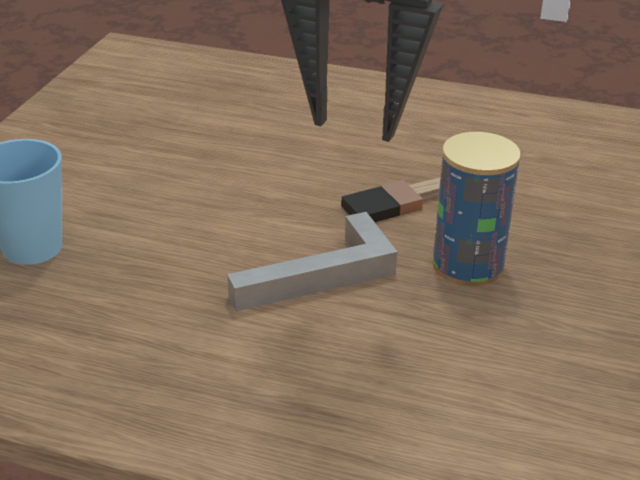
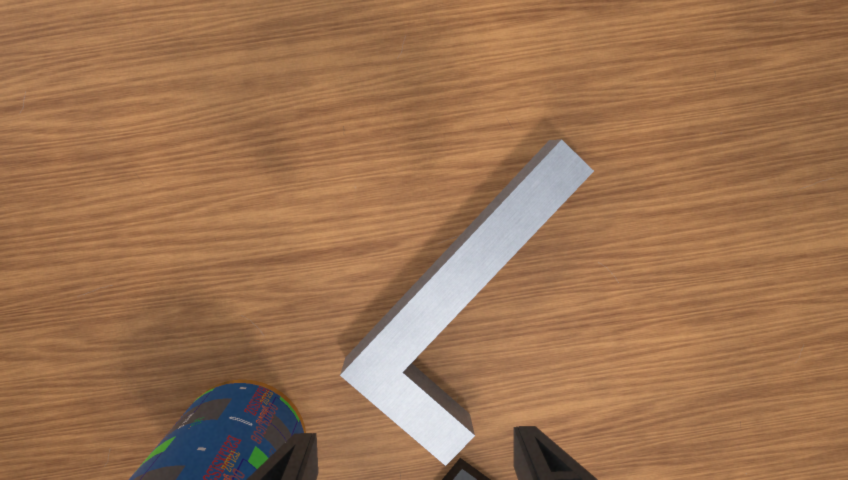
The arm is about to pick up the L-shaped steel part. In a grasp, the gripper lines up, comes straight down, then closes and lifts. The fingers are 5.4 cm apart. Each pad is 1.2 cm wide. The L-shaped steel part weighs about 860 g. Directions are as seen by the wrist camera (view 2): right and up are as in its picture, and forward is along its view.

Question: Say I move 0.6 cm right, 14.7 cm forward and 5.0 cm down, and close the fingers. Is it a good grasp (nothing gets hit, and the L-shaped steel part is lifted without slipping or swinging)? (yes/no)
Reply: no

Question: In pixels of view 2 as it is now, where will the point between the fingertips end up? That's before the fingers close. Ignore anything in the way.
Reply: [430, 449]

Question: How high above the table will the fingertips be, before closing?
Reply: 1.6 cm
